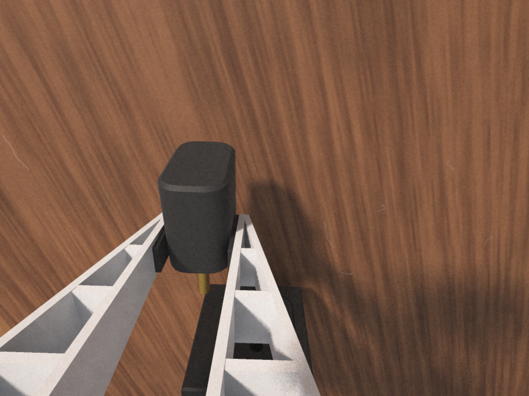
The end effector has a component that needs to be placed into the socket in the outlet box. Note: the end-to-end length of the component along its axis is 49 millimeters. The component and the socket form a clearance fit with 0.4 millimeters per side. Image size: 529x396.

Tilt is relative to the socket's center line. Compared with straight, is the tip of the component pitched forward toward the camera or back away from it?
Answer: The tip is pitched back away from the camera.

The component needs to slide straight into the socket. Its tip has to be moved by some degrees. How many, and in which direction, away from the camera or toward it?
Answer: 7 degrees, toward the camera.

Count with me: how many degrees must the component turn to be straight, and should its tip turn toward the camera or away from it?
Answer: 7 degrees, toward the camera.

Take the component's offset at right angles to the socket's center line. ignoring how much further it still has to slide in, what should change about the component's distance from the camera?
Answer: make it closer

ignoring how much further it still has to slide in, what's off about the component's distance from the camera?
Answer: it's too far

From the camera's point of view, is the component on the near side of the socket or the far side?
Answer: The far side.

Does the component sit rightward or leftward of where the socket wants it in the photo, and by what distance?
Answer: Leftward, 20 mm

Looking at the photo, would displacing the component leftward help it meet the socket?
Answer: No
